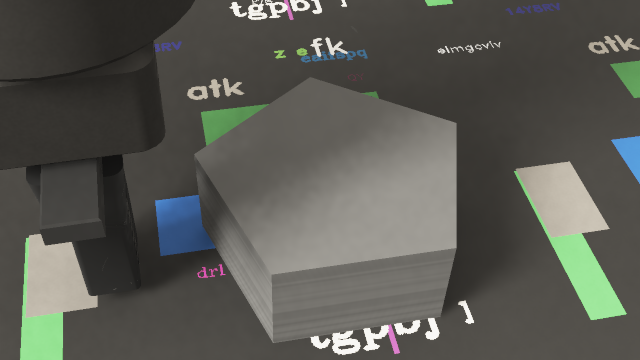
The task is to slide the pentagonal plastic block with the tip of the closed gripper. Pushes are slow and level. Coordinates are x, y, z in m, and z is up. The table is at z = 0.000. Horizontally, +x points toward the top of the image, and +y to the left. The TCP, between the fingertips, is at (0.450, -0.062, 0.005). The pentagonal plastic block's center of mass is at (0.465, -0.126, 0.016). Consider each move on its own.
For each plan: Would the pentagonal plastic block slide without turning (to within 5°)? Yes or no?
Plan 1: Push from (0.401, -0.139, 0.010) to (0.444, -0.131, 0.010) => Yes
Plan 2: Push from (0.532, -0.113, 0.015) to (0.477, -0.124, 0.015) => Yes
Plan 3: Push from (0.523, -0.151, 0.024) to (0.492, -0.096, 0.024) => No
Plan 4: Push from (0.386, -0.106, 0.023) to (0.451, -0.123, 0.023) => Yes
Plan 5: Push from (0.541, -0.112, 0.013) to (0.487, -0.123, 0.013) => Yes
